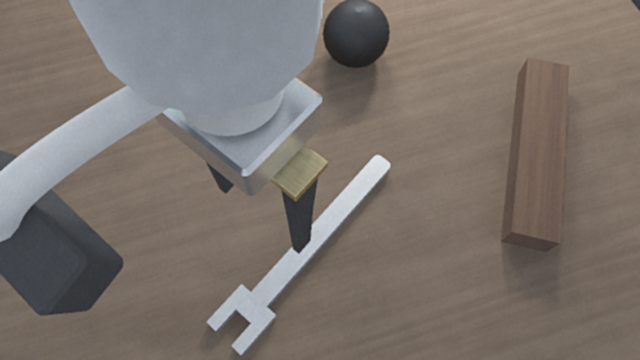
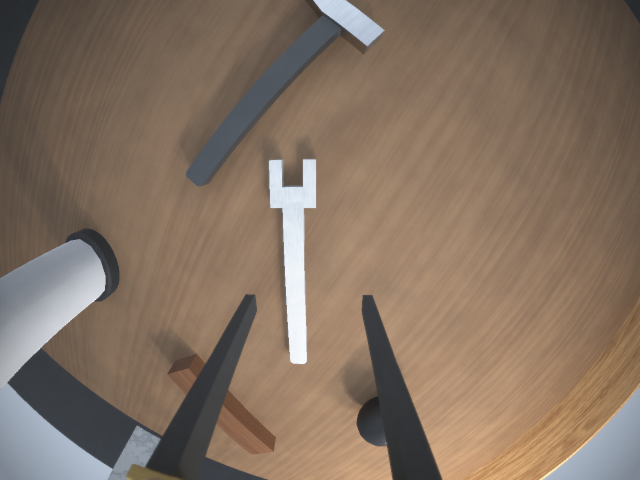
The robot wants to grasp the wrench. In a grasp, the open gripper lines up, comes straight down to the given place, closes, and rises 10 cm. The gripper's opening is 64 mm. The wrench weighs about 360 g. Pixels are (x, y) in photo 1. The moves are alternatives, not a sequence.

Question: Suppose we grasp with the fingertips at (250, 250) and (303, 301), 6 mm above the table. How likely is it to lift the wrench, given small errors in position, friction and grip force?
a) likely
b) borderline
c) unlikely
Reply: a

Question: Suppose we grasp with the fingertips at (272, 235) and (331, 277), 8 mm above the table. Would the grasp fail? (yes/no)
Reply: no

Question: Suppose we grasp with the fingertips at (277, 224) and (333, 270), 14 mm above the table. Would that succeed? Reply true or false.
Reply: false

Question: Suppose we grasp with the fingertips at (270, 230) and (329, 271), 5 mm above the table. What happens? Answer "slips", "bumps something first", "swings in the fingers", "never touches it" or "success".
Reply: success

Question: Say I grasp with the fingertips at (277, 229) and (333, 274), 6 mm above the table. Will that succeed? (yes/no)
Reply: yes

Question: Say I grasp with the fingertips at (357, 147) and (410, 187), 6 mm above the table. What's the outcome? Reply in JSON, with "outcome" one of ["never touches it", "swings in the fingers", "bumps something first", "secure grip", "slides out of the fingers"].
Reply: {"outcome": "swings in the fingers"}

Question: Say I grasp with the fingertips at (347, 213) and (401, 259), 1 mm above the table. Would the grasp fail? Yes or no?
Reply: Yes

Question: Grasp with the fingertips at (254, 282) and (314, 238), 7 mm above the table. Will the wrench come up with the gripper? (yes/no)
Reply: no
